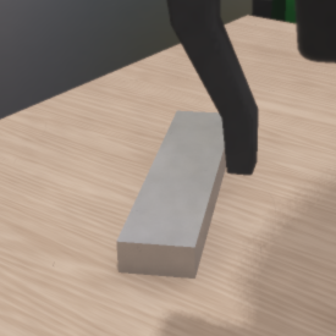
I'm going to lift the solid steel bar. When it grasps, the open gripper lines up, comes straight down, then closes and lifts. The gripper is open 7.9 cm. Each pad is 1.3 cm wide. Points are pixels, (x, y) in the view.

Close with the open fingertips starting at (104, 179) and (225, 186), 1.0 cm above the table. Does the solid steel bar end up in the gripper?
Yes.
